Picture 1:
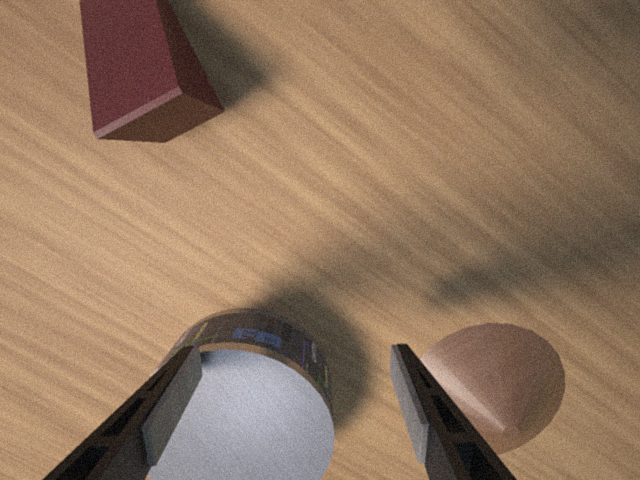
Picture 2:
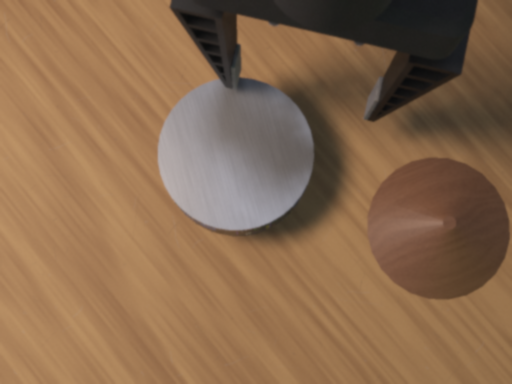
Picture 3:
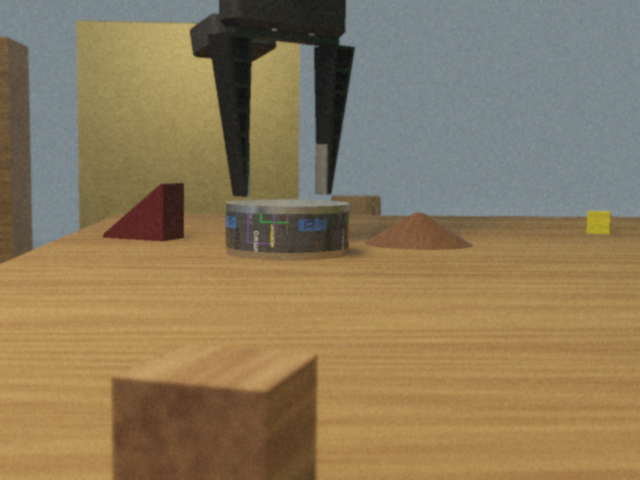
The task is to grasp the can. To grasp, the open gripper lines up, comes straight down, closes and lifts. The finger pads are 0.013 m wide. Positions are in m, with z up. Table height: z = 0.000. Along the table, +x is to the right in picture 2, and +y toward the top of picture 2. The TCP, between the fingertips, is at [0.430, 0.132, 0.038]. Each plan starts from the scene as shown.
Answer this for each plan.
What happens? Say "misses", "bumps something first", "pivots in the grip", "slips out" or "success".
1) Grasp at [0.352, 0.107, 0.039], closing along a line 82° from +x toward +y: misses
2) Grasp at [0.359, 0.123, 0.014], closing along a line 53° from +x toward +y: slips out
